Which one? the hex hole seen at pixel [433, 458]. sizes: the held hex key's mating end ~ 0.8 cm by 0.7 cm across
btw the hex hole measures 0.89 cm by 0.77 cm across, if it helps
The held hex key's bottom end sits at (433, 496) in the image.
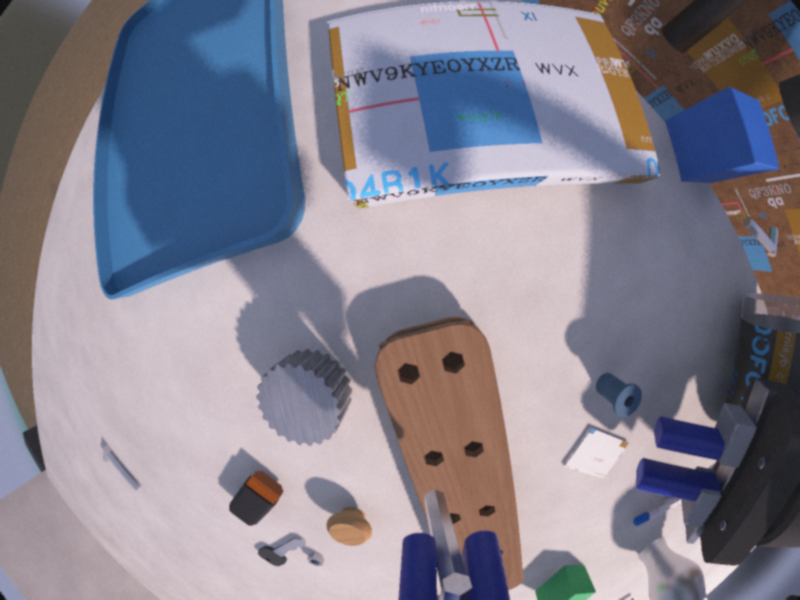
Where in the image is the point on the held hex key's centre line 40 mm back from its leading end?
(453, 581)

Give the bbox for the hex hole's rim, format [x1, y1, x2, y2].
[423, 450, 444, 466]

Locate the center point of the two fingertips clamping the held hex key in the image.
(448, 548)

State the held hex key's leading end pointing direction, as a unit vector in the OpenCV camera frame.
[-0.05, -0.10, 0.99]

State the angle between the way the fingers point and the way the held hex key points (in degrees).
9°

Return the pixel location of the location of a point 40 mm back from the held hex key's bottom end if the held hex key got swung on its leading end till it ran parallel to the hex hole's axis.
(434, 585)

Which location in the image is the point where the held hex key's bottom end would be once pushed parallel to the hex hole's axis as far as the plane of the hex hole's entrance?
(433, 470)

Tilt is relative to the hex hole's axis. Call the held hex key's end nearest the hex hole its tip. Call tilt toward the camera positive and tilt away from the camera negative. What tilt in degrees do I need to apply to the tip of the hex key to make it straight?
+2°

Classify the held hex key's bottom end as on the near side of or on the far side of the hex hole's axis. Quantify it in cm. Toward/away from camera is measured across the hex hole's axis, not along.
far side, 0.63 cm

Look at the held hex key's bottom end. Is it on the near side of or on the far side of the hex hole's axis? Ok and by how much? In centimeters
far side, 0.63 cm

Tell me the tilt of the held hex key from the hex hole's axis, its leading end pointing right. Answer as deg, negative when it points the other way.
-7

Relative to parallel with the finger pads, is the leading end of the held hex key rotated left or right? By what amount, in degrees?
left, 6°

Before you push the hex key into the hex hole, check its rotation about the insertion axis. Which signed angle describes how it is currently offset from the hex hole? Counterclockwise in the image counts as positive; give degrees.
-16°

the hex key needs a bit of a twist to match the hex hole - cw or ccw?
ccw
